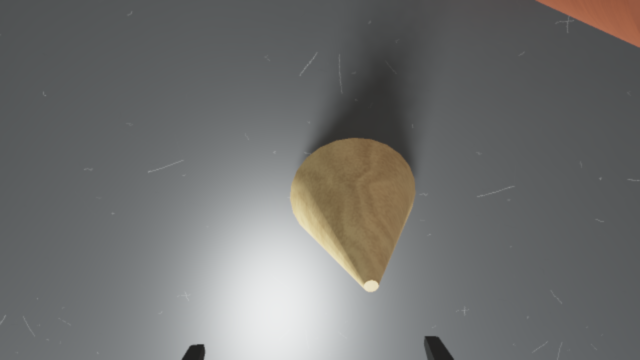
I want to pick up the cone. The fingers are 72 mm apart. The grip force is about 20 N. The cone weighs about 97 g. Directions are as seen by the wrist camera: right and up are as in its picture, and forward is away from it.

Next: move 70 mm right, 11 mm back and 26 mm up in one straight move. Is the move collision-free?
Yes.

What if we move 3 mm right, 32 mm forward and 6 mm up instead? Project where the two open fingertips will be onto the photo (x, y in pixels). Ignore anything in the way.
[235, 301] and [412, 295]
